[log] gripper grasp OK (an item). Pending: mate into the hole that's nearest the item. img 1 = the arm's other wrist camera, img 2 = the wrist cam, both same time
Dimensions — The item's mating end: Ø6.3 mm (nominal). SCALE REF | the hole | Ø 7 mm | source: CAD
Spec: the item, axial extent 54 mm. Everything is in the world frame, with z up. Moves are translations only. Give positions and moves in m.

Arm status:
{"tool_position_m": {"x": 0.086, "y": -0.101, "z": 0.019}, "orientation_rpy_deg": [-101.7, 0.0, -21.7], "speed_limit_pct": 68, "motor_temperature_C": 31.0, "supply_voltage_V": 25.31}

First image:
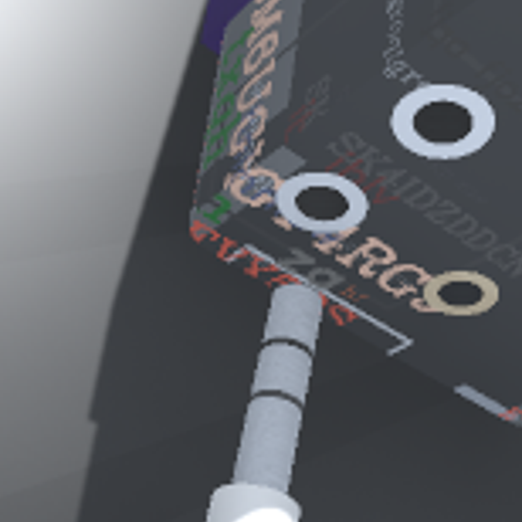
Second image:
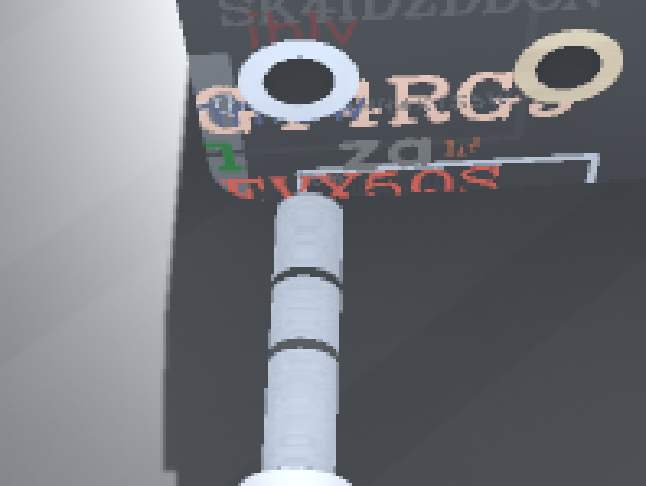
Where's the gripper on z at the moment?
0.019

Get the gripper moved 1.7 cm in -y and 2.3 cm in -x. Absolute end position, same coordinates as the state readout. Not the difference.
{"x": 0.063, "y": -0.118, "z": 0.019}
